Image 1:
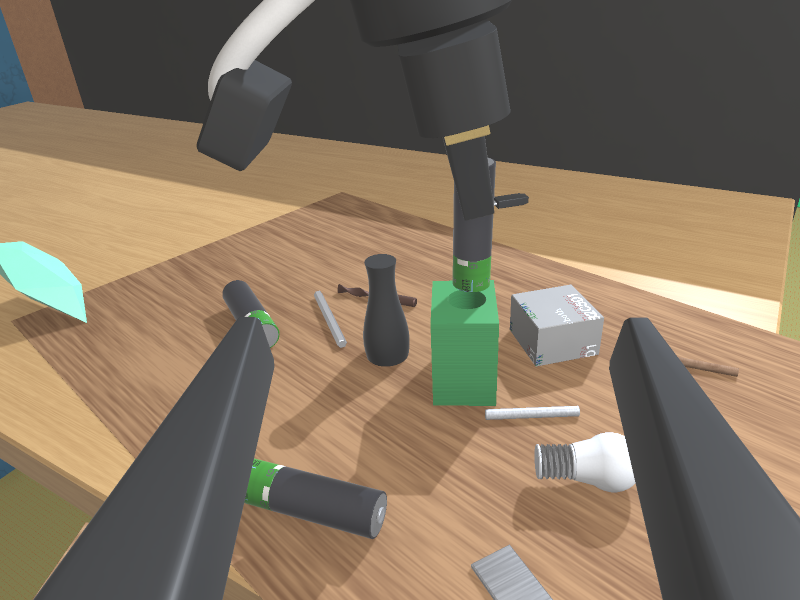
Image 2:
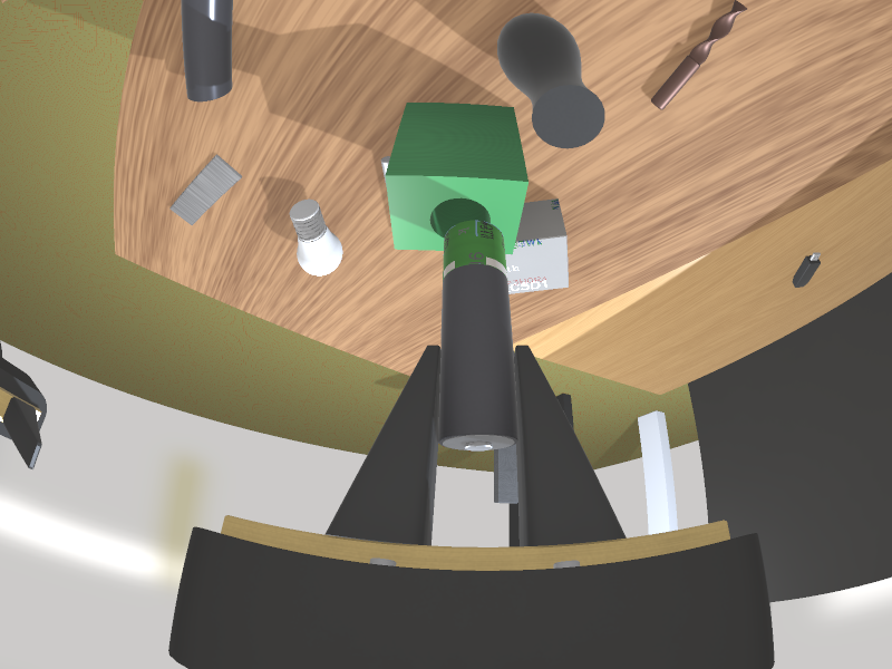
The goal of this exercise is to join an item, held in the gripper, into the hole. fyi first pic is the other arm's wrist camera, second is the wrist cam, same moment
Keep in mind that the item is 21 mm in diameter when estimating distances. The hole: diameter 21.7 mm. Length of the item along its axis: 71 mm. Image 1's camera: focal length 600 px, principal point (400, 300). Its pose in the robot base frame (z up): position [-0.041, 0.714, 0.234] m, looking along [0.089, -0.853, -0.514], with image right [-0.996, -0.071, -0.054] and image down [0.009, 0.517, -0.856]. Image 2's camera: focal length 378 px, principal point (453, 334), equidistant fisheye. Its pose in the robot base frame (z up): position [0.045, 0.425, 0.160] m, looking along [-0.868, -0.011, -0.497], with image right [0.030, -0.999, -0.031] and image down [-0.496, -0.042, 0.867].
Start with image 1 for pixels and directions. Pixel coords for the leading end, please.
(471, 283)
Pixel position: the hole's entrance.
(466, 299)
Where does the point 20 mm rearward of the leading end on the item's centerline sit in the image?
(472, 251)
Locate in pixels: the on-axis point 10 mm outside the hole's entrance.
(466, 283)
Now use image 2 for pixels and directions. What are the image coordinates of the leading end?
(473, 240)
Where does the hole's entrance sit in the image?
(460, 221)
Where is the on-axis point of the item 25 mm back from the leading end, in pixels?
(475, 299)
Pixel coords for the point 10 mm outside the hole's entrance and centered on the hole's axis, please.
(459, 241)
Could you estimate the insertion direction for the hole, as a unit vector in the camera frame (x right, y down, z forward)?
[0.03, -0.87, 0.50]
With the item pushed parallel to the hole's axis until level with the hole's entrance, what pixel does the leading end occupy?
(473, 227)
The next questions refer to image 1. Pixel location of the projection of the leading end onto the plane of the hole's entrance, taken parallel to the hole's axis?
(471, 294)
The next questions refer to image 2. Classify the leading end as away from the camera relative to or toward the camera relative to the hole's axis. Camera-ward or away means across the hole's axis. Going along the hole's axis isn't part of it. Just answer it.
away
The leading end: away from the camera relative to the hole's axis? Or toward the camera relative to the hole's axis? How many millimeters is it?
2.8 mm away
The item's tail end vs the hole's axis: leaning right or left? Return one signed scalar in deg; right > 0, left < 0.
1
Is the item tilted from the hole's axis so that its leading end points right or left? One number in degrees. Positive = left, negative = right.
1
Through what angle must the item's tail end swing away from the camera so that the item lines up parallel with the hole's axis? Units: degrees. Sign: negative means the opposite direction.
-1
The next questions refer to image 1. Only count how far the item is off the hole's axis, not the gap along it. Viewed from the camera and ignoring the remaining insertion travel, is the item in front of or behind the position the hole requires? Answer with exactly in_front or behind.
behind
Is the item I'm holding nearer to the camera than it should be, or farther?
It's farther than it should be.
